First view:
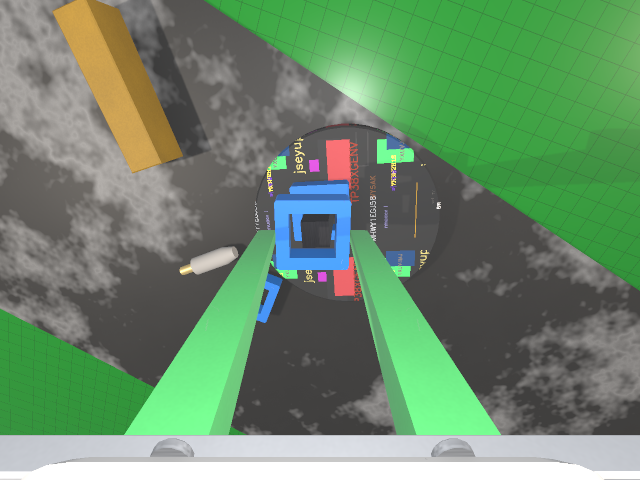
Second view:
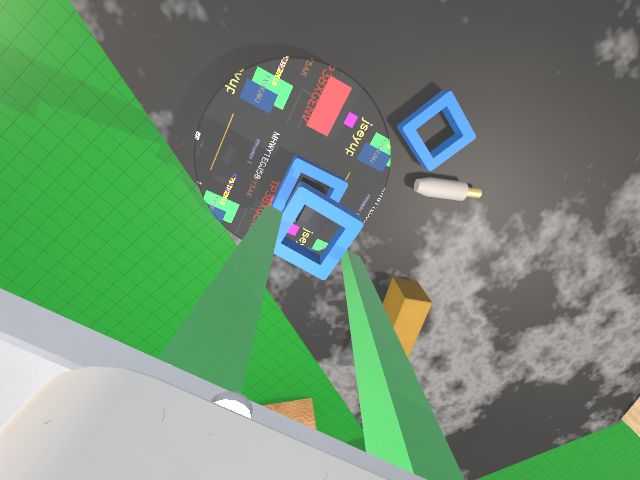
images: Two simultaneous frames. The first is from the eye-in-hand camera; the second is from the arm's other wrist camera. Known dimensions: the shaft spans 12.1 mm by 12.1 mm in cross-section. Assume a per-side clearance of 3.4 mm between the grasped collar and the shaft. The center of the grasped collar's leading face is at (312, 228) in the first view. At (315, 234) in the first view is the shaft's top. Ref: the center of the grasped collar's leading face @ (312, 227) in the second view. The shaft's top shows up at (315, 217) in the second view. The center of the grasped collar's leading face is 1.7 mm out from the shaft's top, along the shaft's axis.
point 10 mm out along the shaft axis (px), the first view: (313, 243)
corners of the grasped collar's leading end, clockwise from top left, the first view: (276, 193), (348, 193), (346, 259), (278, 259)
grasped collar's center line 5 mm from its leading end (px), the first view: (312, 232)
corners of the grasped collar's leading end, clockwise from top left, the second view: (300, 179), (361, 216), (323, 270), (265, 238)
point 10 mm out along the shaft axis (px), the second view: (317, 226)
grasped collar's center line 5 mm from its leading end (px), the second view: (312, 231)
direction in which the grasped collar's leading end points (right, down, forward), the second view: [0.00, -0.36, 0.93]
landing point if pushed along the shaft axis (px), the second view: (312, 226)
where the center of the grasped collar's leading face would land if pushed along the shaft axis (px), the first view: (313, 226)

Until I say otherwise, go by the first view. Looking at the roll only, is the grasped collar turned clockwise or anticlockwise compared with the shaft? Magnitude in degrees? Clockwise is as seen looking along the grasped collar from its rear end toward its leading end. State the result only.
4° clockwise

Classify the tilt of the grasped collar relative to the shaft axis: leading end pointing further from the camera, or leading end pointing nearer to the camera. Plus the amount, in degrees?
2° further

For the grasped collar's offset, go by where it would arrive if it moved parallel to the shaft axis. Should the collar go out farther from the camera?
Yes

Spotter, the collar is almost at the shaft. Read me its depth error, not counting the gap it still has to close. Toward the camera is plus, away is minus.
+3.4 mm

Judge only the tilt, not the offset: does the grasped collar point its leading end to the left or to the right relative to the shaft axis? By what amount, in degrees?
5° left

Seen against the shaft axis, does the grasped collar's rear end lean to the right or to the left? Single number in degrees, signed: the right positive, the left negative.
+5

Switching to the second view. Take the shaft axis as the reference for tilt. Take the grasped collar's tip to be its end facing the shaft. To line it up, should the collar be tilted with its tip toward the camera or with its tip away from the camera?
Tilt it 4° with its tip toward the camera.

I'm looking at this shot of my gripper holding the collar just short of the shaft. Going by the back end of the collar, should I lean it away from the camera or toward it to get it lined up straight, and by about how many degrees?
Away from the camera, 4°

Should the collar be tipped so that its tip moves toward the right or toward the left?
Its tip should move toward the left.

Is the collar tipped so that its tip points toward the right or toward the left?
Its tip points toward the right.
